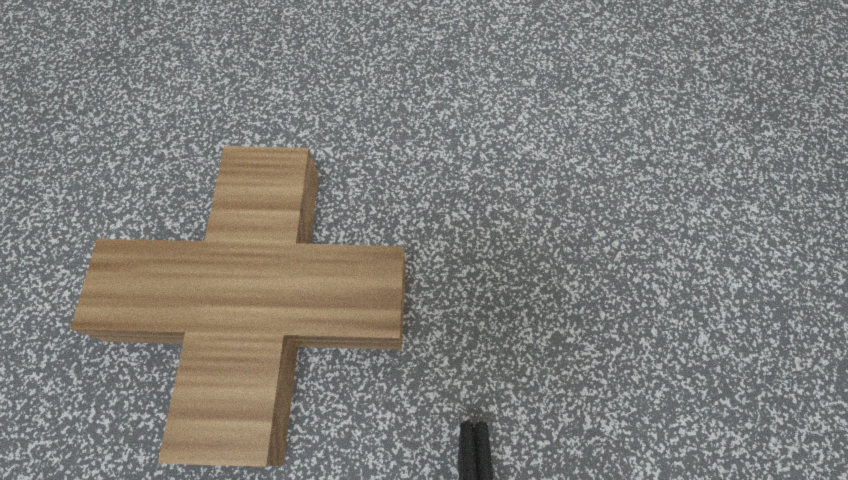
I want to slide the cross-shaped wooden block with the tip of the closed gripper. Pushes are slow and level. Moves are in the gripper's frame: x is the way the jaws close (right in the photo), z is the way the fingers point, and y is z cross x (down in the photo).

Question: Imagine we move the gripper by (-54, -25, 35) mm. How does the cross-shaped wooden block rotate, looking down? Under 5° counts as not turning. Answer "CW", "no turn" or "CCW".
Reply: CCW

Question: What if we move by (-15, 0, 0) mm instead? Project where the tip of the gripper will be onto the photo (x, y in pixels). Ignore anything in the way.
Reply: (417, 436)

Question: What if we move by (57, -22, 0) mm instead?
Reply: (708, 385)
